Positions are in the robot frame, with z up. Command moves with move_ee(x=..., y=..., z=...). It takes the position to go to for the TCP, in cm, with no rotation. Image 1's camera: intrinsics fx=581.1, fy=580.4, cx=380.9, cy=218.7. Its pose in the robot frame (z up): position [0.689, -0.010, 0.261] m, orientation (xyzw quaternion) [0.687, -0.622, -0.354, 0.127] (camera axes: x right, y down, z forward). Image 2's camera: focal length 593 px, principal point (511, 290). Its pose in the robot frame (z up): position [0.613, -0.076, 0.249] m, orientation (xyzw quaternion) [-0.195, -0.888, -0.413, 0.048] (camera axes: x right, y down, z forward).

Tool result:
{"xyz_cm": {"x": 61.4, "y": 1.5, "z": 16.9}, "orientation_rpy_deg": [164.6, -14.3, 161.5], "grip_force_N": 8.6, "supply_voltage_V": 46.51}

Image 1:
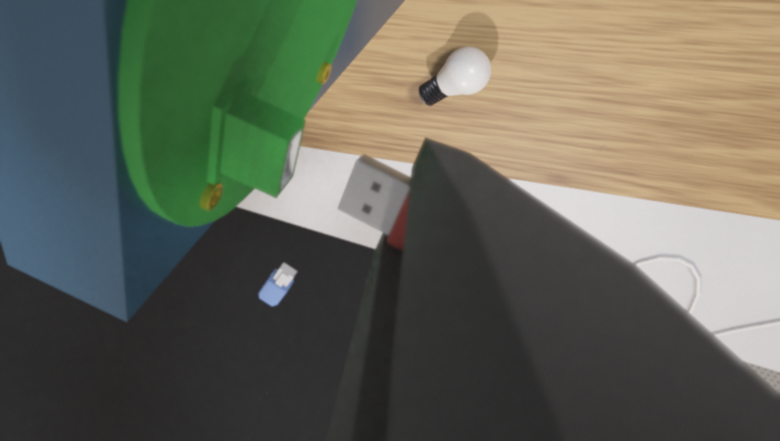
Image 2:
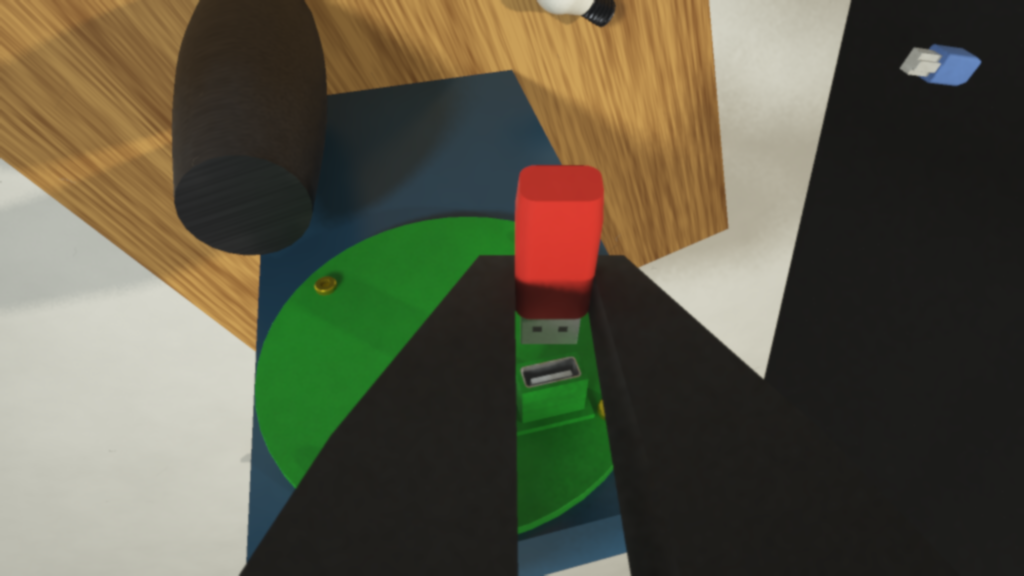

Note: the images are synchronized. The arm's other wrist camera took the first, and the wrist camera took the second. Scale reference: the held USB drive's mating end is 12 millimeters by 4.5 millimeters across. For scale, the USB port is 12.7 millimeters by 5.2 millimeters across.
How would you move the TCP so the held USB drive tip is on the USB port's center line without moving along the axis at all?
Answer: move_ee(x=61.3, y=1.5, z=17.0)
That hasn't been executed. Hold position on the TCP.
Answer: move_ee(x=61.4, y=1.5, z=16.9)
